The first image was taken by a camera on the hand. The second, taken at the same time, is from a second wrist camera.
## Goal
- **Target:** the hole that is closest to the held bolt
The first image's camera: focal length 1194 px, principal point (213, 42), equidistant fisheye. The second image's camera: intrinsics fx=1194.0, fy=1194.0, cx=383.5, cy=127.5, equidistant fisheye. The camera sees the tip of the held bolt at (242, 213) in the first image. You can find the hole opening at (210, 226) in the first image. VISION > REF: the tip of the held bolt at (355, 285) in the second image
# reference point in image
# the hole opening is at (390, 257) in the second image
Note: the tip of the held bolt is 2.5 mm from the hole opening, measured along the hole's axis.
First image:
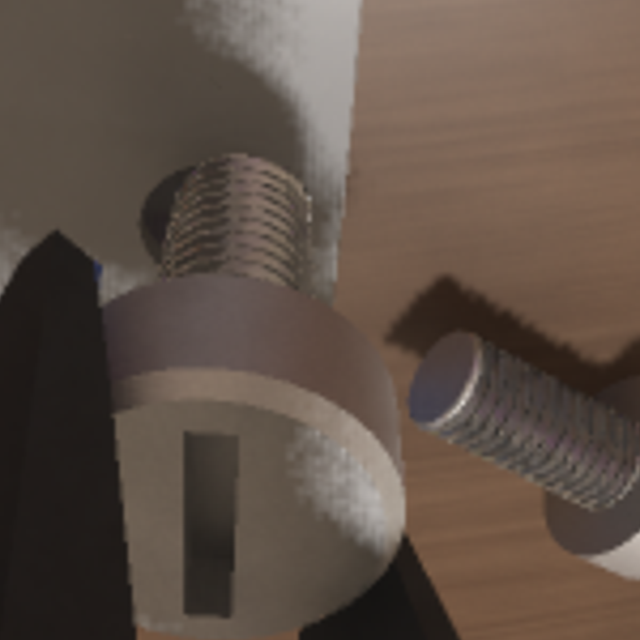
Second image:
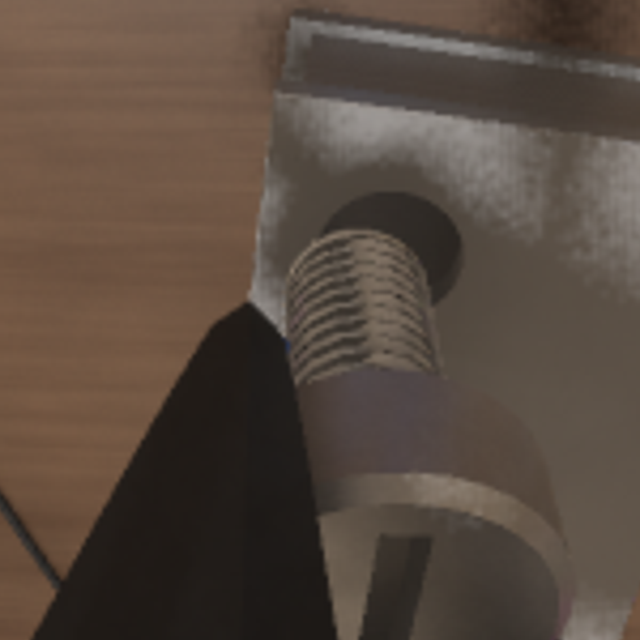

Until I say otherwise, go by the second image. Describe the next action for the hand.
Swing the held bolt's tail end 4° left, pivoting on its tip. Move the held bolt 4.7 mm right and 3.3 mm toward the camera. Then slide it straight in.
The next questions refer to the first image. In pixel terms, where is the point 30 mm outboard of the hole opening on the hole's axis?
(210, 357)
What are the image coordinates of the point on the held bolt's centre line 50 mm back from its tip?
(217, 452)
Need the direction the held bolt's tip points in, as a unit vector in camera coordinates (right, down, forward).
[0.07, -0.38, 0.92]
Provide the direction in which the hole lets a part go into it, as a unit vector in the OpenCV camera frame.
[0.00, -0.40, 0.92]
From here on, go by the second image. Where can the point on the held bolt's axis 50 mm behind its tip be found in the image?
(379, 543)
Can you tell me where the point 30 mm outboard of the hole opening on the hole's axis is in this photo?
(391, 383)
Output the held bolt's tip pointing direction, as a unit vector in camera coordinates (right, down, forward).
[-0.07, -0.43, 0.90]
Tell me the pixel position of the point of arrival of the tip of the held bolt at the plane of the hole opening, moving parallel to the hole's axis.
(356, 276)
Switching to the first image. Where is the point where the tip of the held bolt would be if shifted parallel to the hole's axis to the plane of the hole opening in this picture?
(241, 204)
